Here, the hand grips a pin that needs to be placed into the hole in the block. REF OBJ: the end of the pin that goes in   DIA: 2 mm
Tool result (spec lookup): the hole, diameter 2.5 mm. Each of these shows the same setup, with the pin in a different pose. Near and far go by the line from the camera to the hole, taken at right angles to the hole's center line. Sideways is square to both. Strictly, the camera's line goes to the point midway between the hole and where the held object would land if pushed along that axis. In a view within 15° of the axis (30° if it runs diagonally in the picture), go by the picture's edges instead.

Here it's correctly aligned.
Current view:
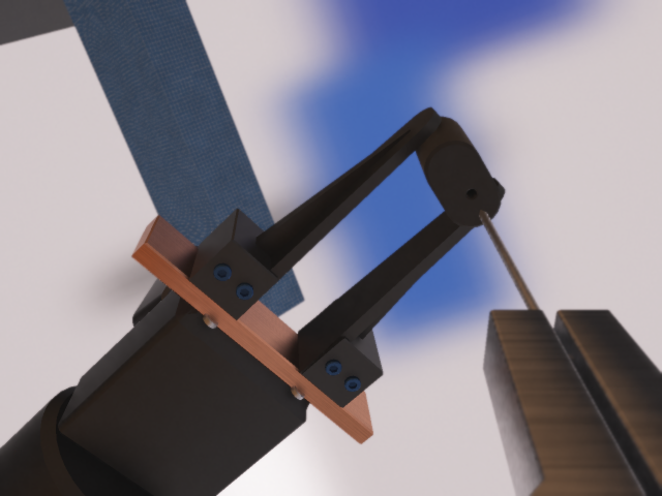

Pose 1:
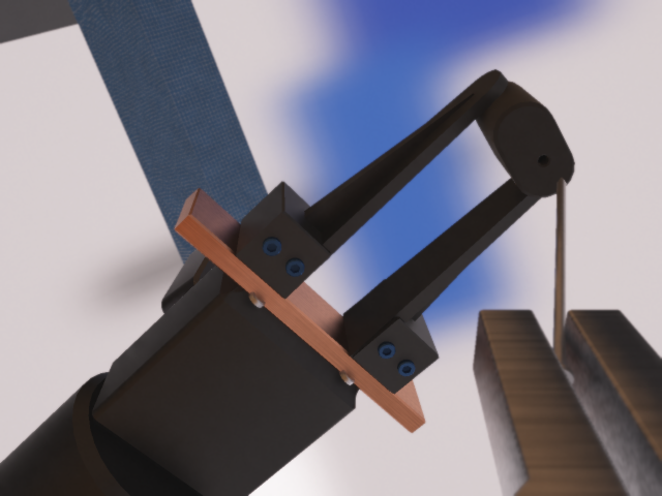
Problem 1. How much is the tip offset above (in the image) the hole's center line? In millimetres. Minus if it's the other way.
-2.0
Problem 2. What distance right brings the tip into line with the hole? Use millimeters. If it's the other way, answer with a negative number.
-2.6
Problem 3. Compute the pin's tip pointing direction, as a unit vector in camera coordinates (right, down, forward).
[0.28, -0.57, 0.78]
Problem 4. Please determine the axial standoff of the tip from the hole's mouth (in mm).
5.9 mm

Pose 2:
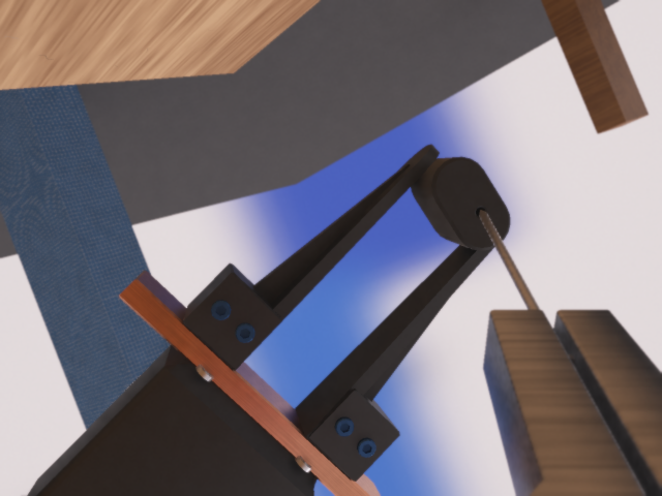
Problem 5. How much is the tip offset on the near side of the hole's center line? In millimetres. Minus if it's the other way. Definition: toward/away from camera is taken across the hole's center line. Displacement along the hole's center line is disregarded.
+2.3
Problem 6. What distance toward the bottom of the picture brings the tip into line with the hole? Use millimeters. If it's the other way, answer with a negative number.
+0.4
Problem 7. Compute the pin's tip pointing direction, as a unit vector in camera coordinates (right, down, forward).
[0.00, -0.43, 0.90]
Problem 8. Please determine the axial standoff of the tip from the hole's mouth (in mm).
6.0 mm

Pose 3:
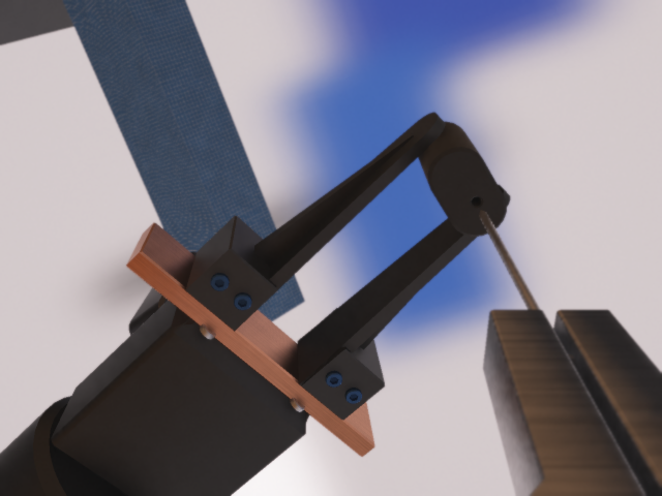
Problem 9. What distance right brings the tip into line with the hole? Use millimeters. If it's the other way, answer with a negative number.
+0.1
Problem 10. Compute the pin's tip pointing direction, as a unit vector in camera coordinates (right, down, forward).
[0.00, -0.43, 0.90]
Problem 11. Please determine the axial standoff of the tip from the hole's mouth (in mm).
5.3 mm

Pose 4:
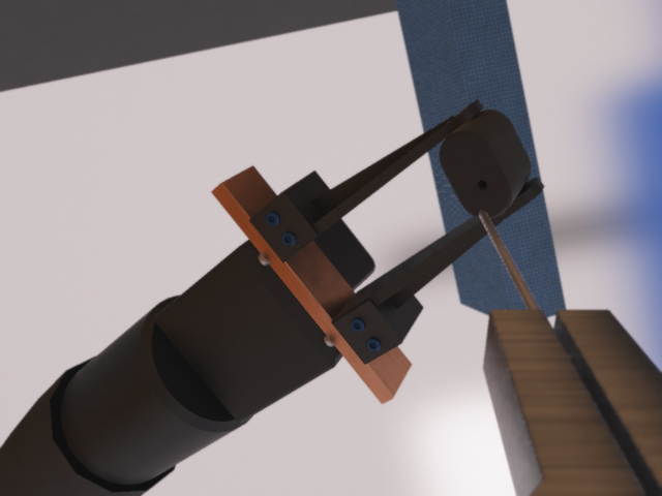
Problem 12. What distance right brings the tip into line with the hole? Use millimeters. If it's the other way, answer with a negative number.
-4.2
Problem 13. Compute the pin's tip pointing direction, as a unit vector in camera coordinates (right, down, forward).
[0.00, -0.43, 0.90]
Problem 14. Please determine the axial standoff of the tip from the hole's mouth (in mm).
16.3 mm

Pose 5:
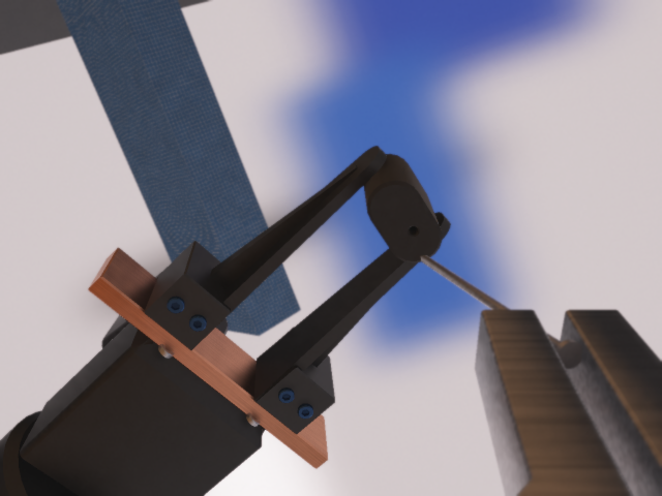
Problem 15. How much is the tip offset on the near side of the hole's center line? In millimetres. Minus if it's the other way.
-0.1
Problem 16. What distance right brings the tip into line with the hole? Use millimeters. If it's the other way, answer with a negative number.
0.0
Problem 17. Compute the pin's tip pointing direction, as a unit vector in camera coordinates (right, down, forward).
[-0.23, -0.22, 0.95]
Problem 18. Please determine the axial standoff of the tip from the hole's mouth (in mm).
15.0 mm

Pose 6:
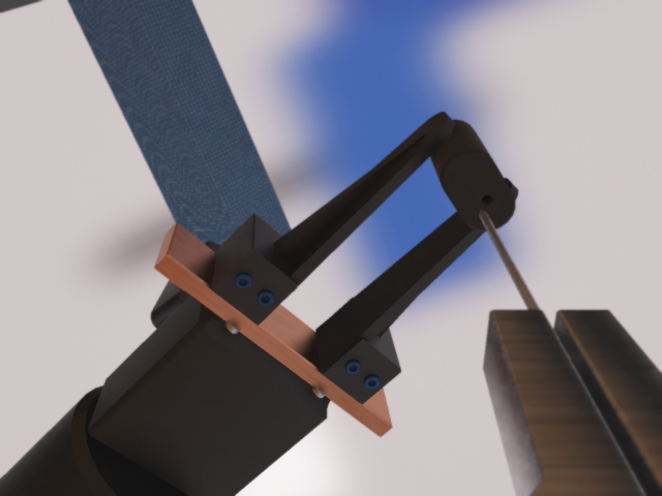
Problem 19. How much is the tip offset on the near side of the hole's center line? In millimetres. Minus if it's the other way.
+4.9
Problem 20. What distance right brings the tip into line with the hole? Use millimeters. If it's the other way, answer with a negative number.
+2.5
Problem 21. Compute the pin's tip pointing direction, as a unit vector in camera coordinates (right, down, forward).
[0.00, -0.43, 0.90]
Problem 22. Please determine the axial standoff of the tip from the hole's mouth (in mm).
12.5 mm

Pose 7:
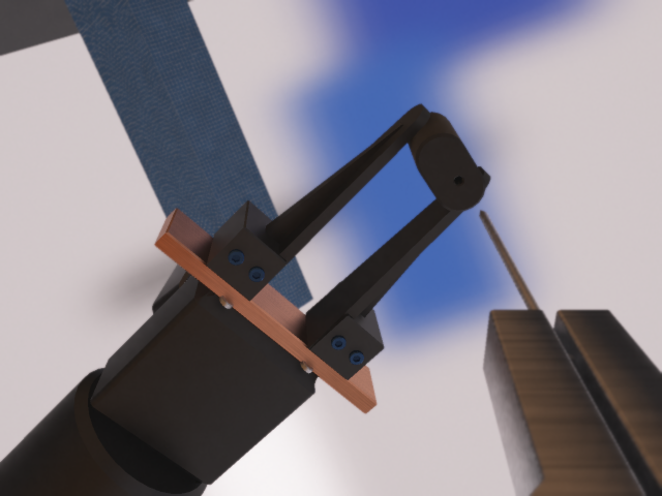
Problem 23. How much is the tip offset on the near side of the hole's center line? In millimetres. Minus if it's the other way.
+3.1
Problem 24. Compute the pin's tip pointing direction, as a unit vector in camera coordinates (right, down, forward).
[0.00, -0.43, 0.90]
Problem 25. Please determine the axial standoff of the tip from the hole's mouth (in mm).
29.6 mm
